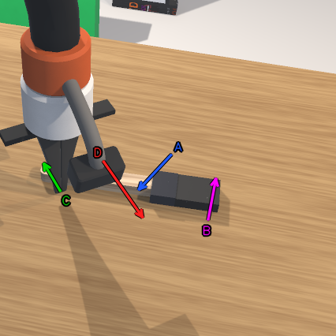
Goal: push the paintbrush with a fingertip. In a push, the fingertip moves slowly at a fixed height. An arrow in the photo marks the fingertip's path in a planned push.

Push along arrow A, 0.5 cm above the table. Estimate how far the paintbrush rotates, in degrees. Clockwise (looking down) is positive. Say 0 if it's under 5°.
0
